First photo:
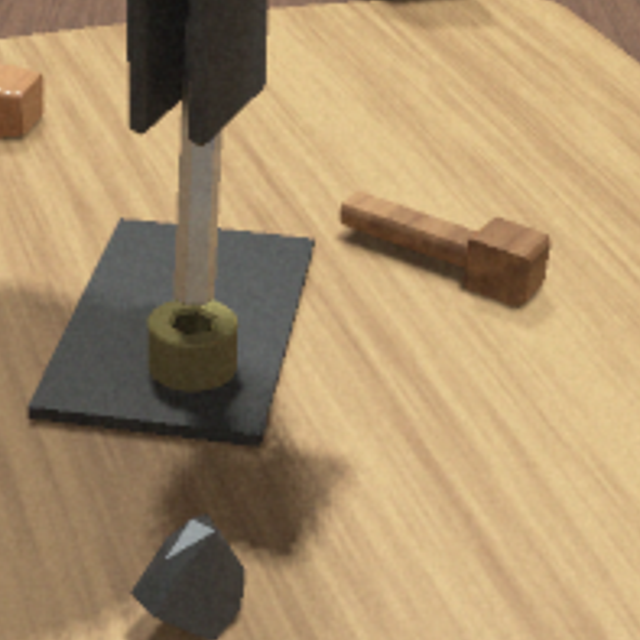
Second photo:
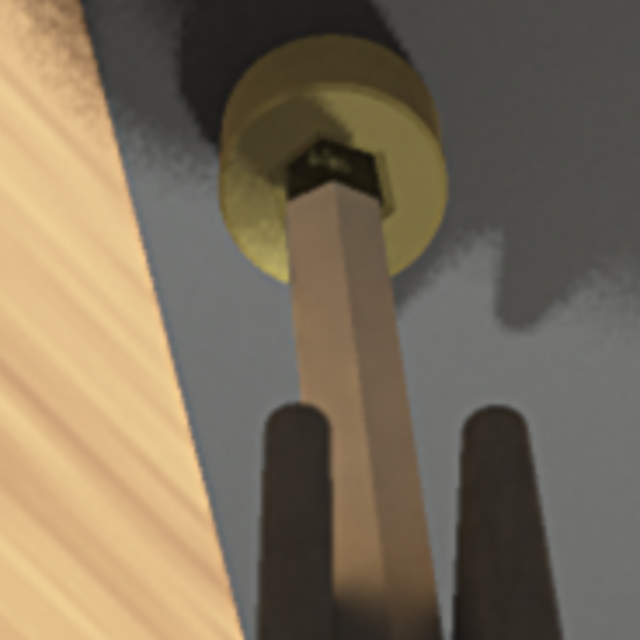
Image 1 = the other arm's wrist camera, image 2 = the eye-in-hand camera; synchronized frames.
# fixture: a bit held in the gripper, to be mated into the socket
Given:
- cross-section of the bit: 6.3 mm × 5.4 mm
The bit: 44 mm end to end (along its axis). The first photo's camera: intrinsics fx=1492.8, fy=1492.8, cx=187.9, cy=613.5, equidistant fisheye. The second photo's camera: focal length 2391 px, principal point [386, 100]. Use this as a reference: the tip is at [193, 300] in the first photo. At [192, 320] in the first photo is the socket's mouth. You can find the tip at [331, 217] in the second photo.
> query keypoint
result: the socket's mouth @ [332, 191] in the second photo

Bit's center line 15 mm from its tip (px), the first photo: [198, 205]
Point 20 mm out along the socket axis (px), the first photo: [193, 207]
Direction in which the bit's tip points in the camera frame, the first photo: [-0.04, 0.88, 0.47]
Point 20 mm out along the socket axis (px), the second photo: [335, 345]
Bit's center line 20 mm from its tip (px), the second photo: [362, 464]
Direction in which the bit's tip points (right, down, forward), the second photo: [-0.10, -0.62, 0.78]
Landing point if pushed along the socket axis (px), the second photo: [330, 193]
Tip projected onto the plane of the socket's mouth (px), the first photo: [193, 320]

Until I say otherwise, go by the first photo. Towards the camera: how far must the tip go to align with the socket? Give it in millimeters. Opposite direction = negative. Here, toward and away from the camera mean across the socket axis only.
0.1

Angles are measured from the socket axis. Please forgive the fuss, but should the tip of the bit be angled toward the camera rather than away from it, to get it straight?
No

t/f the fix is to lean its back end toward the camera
true

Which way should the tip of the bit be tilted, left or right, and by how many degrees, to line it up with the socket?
Right, 2.1 degrees

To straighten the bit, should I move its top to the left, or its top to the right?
Top to the left

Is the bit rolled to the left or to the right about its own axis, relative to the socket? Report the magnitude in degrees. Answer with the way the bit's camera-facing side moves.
12.6° left
